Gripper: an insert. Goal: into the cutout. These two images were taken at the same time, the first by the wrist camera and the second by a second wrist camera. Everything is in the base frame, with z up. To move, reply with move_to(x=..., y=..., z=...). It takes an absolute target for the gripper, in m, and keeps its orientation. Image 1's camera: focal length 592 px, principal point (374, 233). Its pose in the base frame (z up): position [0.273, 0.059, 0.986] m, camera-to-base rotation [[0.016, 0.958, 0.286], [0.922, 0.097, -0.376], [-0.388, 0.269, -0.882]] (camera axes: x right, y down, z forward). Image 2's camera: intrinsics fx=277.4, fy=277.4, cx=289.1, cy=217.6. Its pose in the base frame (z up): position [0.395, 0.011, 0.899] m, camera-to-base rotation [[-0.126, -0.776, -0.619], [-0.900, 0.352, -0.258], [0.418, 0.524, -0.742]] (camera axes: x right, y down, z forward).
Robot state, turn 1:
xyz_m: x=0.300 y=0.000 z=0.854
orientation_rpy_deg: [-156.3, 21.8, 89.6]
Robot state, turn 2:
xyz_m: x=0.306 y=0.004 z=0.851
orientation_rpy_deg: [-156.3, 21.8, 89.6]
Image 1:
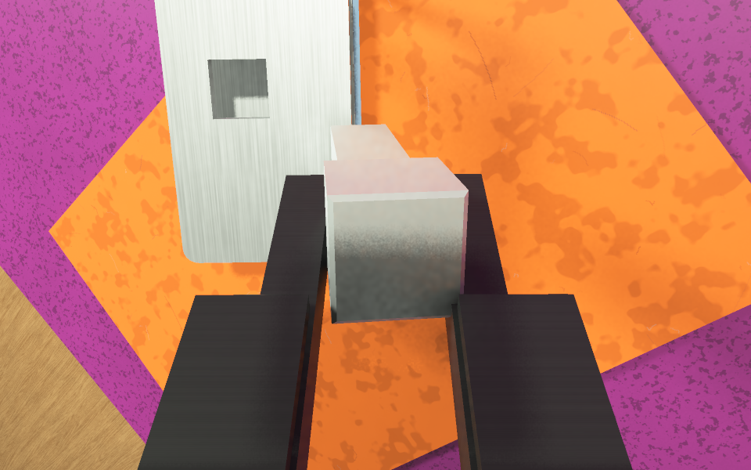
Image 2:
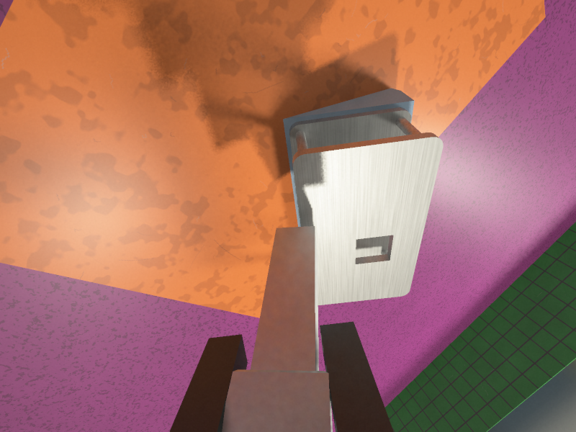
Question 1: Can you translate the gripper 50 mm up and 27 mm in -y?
move_to(x=0.306, y=-0.023, z=0.901)

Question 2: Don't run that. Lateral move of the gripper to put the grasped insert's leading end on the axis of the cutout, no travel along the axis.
move_to(x=0.286, y=-0.033, z=0.866)

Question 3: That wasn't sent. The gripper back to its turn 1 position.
move_to(x=0.300, y=0.000, z=0.854)
